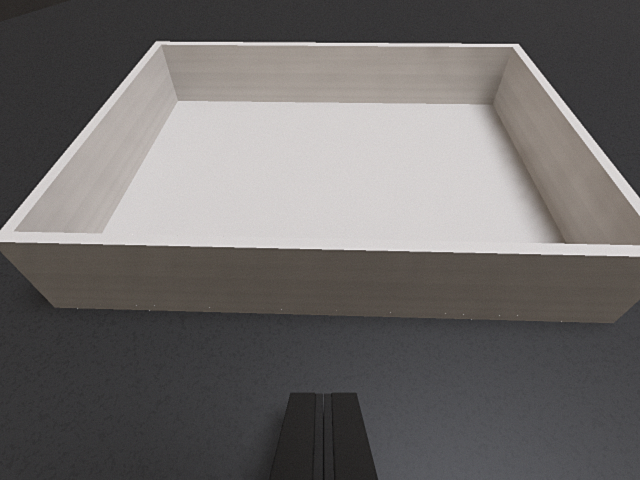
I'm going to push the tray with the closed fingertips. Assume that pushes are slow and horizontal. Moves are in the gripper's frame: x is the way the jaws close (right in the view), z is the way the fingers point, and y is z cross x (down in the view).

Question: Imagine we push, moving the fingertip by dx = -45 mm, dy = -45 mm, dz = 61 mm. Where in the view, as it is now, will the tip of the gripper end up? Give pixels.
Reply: (208, 214)

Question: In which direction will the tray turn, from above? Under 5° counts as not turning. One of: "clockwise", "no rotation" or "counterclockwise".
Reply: clockwise
